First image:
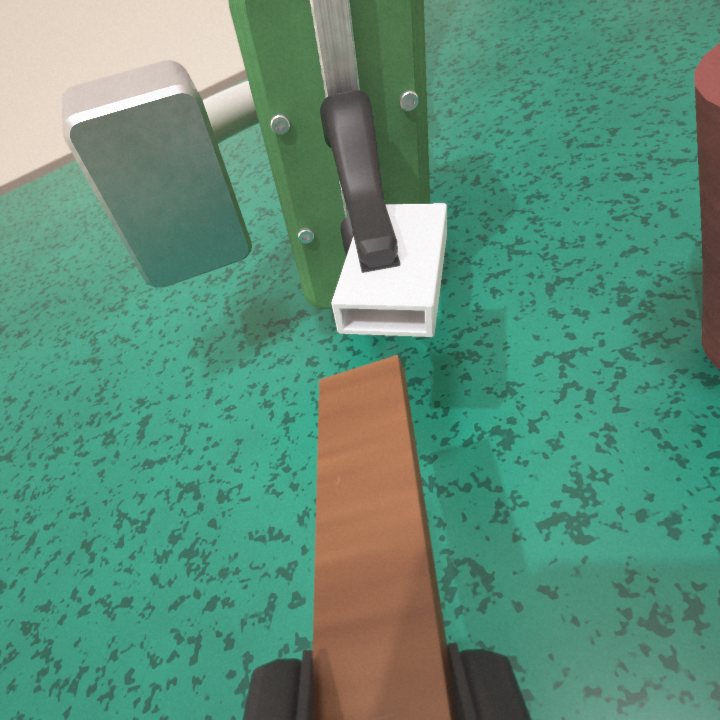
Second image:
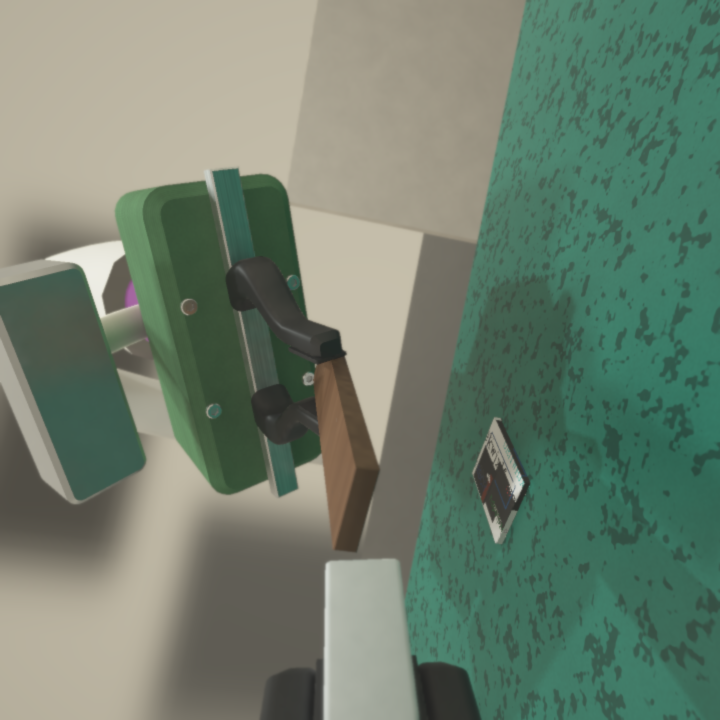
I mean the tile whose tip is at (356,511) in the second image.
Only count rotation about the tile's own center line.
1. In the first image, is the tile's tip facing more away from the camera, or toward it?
away
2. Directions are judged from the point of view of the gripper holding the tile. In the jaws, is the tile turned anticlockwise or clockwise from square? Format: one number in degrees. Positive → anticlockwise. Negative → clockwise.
21
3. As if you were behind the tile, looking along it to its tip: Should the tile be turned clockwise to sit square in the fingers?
yes
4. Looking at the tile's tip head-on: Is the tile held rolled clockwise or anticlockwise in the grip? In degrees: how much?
clockwise, 21°
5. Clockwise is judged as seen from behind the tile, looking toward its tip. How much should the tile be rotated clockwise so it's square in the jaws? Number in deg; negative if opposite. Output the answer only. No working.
21
